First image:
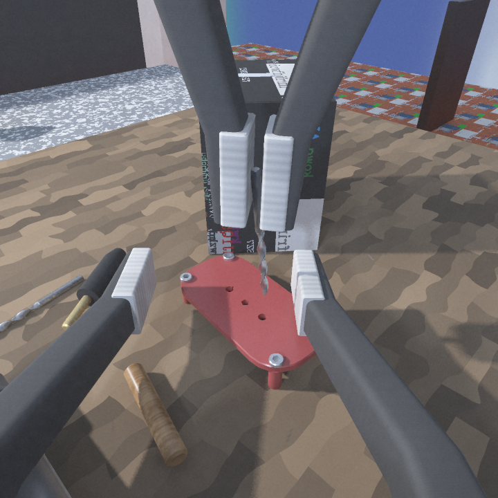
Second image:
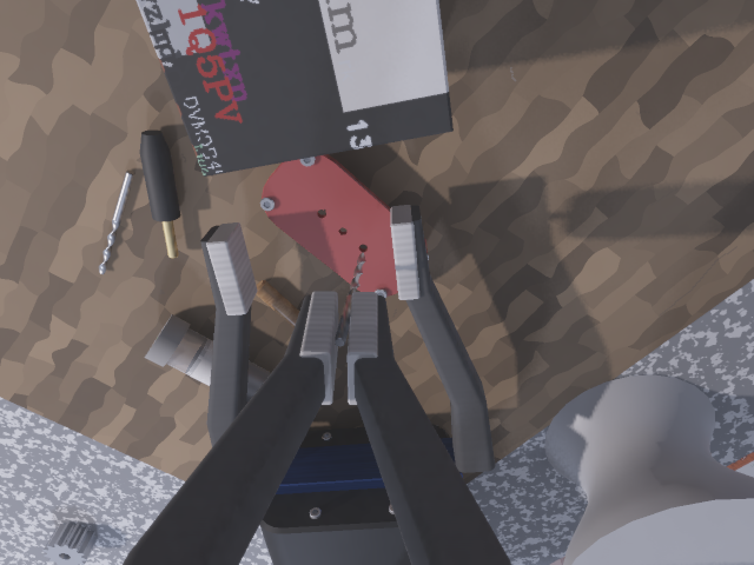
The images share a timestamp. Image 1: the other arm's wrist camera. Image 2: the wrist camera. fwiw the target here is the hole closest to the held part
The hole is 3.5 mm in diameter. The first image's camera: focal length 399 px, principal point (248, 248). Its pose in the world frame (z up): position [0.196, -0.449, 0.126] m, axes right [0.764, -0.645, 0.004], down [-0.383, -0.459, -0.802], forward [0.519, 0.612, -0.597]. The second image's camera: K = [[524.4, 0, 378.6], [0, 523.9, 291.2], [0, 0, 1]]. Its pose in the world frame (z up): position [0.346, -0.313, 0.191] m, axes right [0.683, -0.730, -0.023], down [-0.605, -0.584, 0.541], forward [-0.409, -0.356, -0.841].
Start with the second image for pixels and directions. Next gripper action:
Swing the held part's rear end 5° right, pivoting on its leading end. Shift the held part 2.5 mm to the far side. Then guide it straight in.
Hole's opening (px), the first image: (262, 316)
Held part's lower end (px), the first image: (264, 292)
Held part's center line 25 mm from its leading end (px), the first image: (260, 238)
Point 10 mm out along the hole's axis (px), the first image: (263, 298)
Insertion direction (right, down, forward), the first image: [0.00, 0.80, 0.60]
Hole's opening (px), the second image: (363, 248)
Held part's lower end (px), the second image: (362, 256)
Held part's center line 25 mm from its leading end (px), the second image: (352, 293)
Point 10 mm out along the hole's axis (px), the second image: (362, 261)
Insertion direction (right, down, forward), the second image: [0.02, -0.54, 0.84]
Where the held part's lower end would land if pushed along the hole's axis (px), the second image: (364, 242)
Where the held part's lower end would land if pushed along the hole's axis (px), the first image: (263, 312)

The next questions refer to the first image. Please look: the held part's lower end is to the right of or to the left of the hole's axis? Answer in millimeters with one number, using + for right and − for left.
0.5
